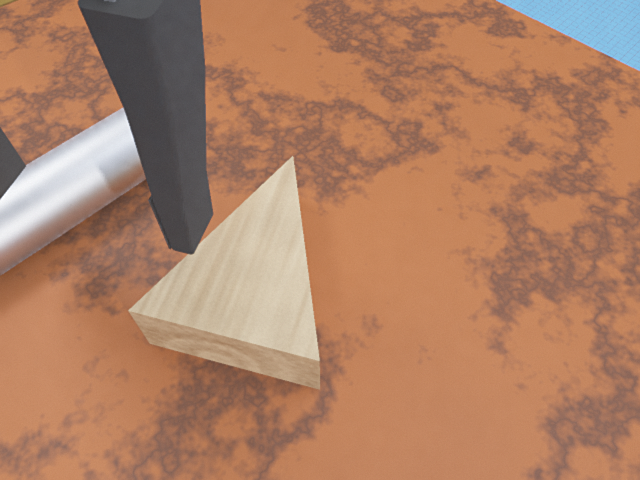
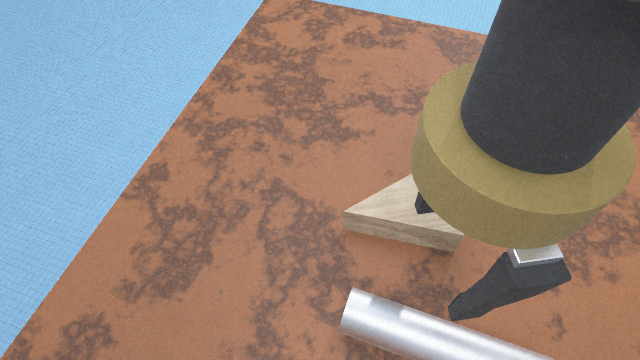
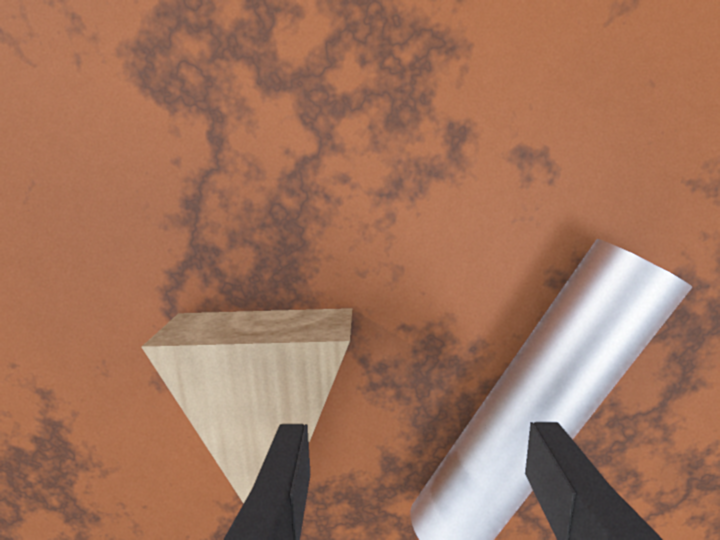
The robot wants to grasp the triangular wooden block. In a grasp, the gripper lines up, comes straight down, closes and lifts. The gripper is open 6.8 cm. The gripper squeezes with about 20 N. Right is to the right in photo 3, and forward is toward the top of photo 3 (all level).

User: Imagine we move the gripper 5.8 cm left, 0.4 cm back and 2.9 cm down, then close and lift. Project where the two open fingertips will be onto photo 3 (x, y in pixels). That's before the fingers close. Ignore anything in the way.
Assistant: [168, 407] and [345, 405]

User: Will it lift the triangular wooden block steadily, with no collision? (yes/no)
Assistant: yes

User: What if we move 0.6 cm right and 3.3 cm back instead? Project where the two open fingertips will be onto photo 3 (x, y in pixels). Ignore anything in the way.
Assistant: [331, 533] and [535, 532]

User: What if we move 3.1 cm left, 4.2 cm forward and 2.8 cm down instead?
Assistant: [226, 294] and [420, 292]
